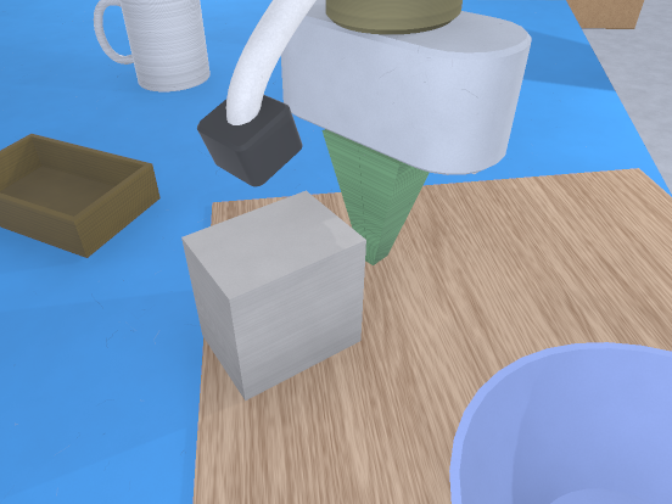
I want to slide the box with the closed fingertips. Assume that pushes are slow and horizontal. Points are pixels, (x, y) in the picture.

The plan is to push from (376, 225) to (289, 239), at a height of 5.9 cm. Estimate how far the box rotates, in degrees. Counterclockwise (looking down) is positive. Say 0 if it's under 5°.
18
